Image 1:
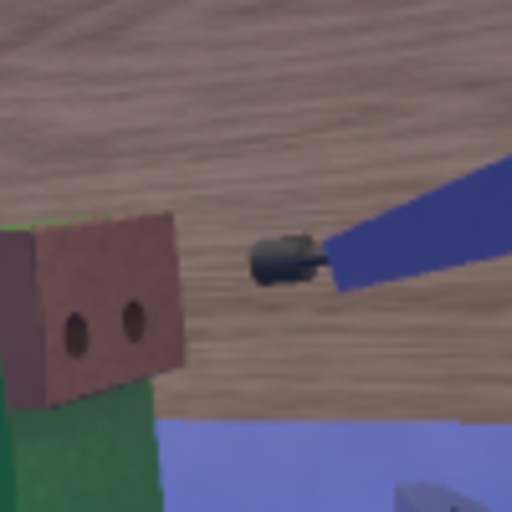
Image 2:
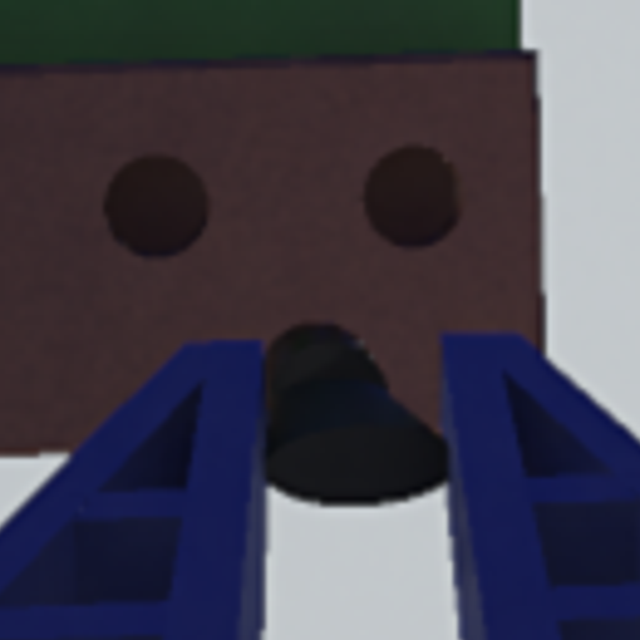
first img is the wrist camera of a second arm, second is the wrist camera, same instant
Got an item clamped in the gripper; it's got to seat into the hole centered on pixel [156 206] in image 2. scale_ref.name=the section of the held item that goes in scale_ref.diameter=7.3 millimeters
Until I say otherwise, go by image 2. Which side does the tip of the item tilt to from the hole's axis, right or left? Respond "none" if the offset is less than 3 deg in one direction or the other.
none
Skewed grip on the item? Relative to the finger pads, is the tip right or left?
Left
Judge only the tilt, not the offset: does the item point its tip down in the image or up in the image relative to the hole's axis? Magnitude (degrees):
Up, 2 deg
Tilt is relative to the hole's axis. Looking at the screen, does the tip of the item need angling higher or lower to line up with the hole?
Lower
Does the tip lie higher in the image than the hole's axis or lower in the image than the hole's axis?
Lower
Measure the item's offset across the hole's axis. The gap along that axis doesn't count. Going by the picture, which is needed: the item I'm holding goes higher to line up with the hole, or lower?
higher
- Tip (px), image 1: (259, 263)
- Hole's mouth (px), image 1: (134, 321)
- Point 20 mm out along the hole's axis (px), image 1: (239, 316)
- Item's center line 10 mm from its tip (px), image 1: (318, 256)
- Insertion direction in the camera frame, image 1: [-0.86, -0.01, 0.51]
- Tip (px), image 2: (315, 378)
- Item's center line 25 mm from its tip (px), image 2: (360, 462)
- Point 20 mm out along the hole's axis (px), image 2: (162, 228)
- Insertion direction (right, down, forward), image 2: [-0.14, -0.10, 0.98]
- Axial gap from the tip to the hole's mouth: 28.8 mm
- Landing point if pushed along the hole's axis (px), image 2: (285, 324)
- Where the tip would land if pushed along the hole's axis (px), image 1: (101, 274)
